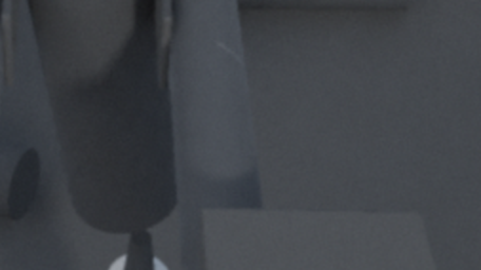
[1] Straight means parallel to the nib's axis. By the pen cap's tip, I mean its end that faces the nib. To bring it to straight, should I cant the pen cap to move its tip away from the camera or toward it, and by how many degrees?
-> Tip toward the camera, 3°
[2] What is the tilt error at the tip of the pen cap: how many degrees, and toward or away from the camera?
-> 3° away from the camera
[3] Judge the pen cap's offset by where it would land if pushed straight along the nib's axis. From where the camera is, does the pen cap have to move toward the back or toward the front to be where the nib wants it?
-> front
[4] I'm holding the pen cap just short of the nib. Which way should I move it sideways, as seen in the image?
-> Right.
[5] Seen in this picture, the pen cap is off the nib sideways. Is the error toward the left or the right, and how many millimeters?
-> Toward the left, 2 mm
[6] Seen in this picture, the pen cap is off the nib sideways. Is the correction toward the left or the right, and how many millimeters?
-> Toward the right, 2 mm
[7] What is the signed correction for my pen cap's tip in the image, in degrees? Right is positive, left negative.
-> -8°
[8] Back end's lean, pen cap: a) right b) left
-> b
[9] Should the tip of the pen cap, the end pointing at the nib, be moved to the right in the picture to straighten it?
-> No
